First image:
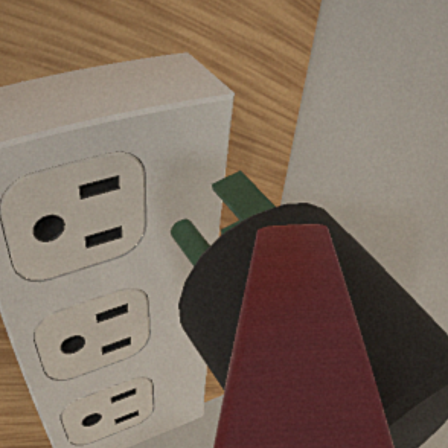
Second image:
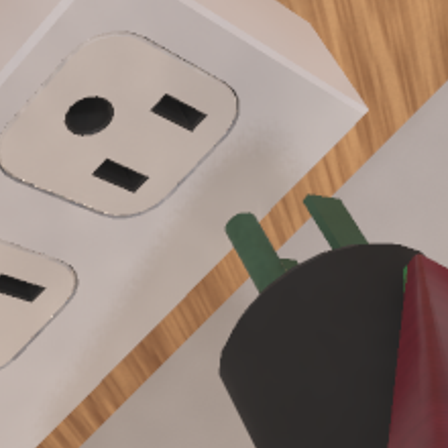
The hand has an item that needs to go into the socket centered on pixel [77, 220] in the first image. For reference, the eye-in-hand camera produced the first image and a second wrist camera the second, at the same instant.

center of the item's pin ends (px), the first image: (206, 213)
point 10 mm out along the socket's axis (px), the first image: (92, 251)
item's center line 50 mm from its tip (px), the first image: (370, 412)
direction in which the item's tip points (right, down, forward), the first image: [-0.55, -0.69, 0.48]
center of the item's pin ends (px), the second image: (271, 226)
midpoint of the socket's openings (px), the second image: (122, 131)
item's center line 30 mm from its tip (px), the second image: (364, 384)
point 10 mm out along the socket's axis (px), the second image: (146, 180)
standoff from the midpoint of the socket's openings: 0.011 m
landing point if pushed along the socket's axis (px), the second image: (244, 177)
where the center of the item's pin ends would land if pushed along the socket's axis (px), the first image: (184, 184)
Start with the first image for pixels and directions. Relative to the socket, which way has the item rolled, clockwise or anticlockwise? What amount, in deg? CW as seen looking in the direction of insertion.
anticlockwise, 14 degrees
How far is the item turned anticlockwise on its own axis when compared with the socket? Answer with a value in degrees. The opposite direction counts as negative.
14
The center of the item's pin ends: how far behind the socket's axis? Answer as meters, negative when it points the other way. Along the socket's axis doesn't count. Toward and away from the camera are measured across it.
0.007
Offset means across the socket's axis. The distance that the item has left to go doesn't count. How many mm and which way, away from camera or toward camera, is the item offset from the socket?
7 mm away from the camera.
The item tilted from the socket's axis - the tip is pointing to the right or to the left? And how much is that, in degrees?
left, 2 degrees
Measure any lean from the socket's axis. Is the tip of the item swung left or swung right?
It's swung left.
